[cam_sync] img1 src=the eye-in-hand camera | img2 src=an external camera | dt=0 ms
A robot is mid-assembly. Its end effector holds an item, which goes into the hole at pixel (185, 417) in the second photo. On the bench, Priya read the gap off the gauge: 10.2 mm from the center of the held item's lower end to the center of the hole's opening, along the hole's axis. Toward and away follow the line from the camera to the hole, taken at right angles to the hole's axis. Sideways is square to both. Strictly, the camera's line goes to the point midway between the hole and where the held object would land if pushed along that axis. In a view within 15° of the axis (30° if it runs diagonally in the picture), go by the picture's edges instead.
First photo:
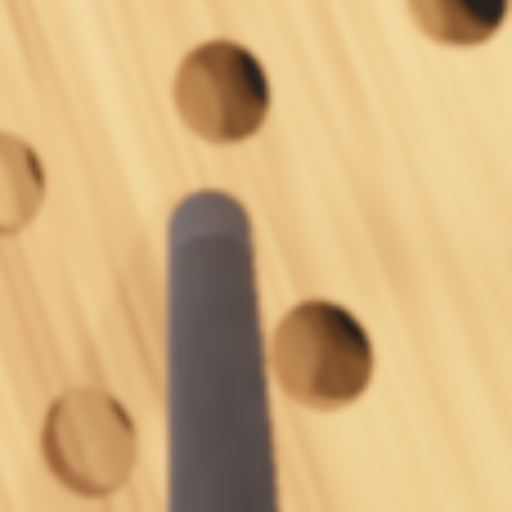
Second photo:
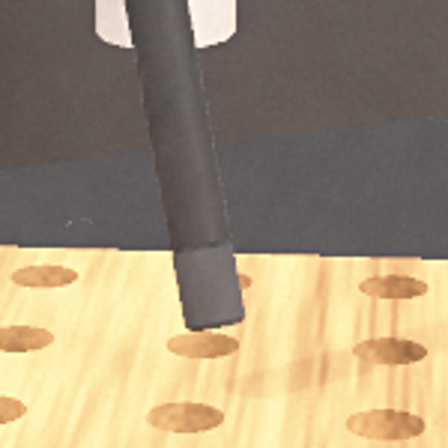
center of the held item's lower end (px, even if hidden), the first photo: (209, 227)
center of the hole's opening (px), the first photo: (221, 92)
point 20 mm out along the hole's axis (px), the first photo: (169, 115)
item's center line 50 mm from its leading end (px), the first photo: (220, 447)
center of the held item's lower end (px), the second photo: (216, 327)
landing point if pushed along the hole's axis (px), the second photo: (215, 386)
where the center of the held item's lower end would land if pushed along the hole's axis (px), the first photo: (235, 211)
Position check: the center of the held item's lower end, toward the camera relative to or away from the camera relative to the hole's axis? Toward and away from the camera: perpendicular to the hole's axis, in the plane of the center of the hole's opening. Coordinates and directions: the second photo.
away
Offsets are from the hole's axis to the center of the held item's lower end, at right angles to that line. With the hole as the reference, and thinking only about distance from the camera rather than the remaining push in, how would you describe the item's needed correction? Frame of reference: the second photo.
Closer to the camera
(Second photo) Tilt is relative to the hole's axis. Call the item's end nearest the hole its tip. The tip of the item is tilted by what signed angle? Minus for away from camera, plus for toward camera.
+19°
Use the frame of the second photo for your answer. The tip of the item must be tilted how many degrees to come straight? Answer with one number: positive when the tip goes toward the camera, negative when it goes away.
-19°
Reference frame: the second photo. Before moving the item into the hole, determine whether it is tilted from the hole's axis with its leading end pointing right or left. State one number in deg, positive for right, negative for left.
11
